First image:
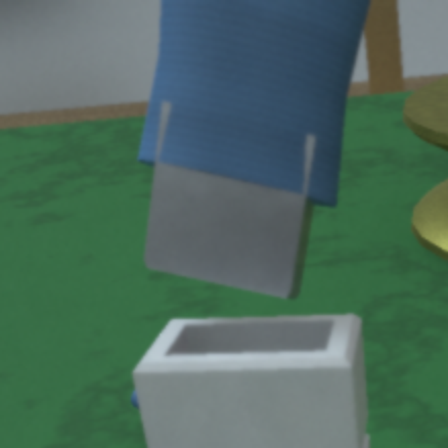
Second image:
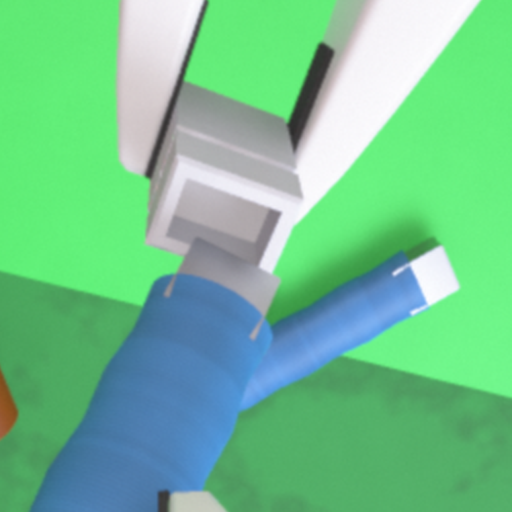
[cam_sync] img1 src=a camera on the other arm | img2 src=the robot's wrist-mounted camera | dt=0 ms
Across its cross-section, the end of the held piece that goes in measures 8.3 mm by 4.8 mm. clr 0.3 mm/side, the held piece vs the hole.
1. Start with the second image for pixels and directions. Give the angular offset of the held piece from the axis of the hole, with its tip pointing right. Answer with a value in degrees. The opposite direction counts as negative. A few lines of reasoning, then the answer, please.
Tip at [230, 276]
20 mm back along its center line: [153, 430]
If it were straight, that would be at [239, 396]
The difference has a component of 89.8 px left
At about 13.31 px/mm, that's 89.8 / 13.31 = 6.7 mm
Its rear end leans asin(6.7 / 20) = 20° that way, so its tip points right
So: 20

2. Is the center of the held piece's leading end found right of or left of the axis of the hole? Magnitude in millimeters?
right, 0.2 mm

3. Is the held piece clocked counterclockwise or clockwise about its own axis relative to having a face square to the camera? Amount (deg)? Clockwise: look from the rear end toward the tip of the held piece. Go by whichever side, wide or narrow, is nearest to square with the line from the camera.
counterclockwise, 1°

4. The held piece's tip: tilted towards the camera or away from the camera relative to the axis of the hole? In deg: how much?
towards, 10°

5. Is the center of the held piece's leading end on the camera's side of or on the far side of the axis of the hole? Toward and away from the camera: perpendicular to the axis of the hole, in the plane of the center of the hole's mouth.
far side

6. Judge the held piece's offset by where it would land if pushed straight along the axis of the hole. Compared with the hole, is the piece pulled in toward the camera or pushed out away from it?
Pushed out

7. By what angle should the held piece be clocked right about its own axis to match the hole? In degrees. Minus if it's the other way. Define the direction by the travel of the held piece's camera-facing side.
0

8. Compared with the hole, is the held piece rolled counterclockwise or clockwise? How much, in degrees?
0°
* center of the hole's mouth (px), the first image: [252, 337]
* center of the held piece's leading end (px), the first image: [224, 284]
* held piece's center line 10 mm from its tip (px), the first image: [250, 98]
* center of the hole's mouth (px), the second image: [223, 224]
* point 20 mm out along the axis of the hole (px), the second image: [231, 335]
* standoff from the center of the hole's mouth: 2.0 mm
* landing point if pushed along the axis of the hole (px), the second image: [229, 266]
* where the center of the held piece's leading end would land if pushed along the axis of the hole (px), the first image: [229, 319]
